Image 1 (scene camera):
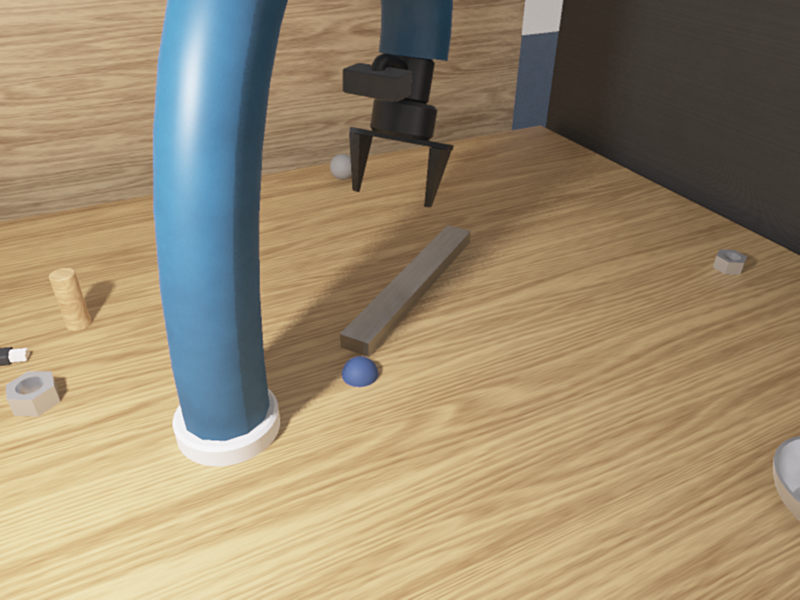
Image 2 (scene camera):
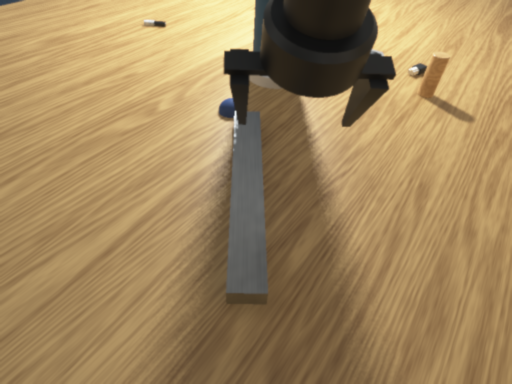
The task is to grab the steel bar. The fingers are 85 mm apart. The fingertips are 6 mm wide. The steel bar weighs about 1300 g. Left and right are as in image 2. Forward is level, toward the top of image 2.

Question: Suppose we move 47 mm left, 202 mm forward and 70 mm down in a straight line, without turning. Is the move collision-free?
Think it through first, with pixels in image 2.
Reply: Path of the gripper's tip: (294, 123) to (244, 84)
Height above the table: 100 mm to 30 mm
Nothing is in the way.
Answer: Yes.
